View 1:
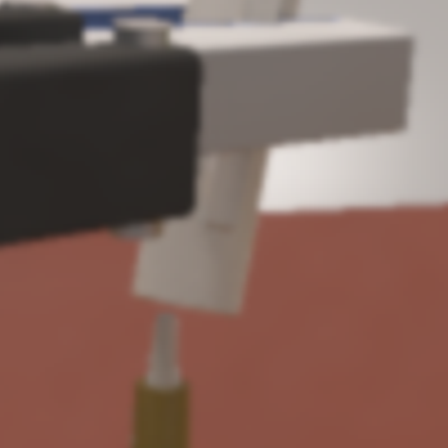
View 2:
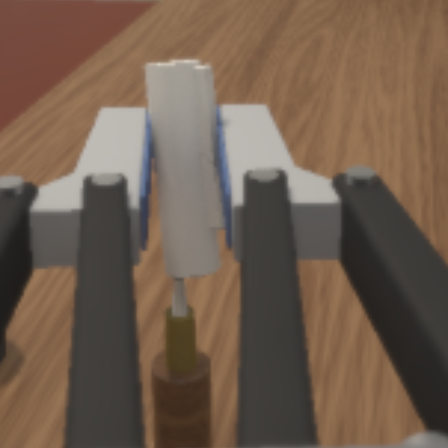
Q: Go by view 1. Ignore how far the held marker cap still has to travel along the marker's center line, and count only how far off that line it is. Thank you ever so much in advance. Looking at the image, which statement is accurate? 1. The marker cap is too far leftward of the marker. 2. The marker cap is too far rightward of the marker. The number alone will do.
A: 2
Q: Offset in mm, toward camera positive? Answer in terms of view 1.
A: 2.0 mm
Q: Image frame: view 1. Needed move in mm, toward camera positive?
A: -2.0 mm
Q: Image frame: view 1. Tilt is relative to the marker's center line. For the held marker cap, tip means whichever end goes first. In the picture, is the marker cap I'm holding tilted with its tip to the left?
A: Yes
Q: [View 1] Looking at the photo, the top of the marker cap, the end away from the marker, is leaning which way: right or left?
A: right
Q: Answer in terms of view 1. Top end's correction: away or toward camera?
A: toward
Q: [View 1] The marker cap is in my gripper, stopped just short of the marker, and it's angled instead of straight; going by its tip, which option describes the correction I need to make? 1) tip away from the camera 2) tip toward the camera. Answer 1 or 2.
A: 1
